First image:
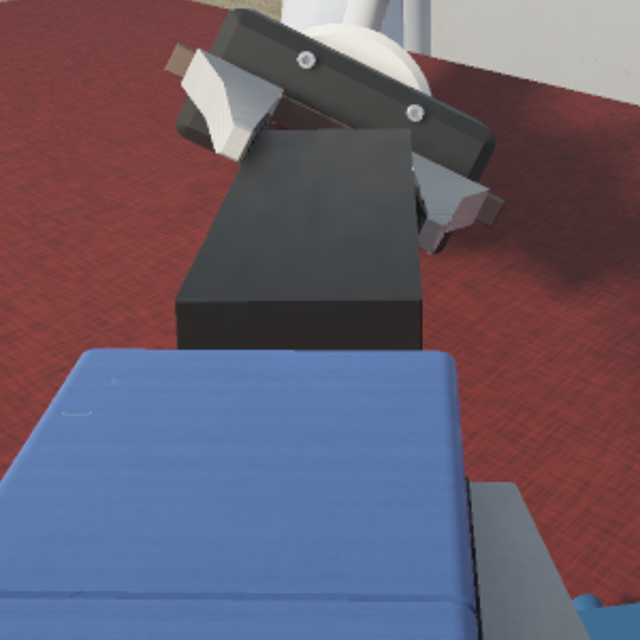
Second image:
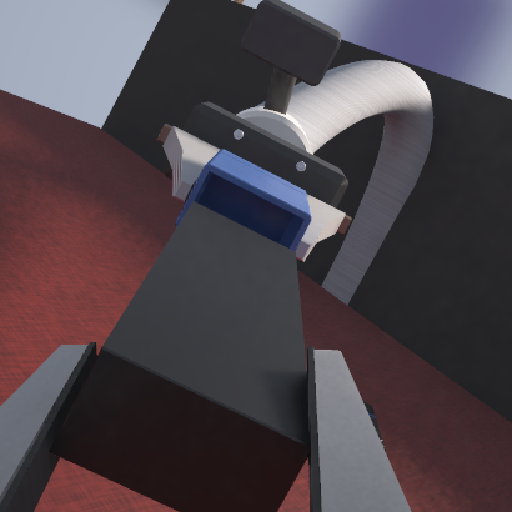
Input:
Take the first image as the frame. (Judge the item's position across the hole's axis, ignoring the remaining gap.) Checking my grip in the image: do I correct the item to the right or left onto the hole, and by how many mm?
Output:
Left, 1.0 mm

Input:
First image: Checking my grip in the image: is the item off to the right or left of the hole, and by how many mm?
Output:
Right, 1.0 mm

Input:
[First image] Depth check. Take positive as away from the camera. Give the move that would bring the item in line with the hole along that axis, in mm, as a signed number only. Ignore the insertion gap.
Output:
-3.2

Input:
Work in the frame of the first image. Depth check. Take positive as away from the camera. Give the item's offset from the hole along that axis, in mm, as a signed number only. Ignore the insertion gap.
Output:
+3.2

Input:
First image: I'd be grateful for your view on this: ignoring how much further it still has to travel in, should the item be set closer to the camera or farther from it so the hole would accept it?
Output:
closer

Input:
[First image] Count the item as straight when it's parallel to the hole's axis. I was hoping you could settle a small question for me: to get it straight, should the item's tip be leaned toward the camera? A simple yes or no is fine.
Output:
No

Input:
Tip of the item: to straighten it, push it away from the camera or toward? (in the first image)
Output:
Away
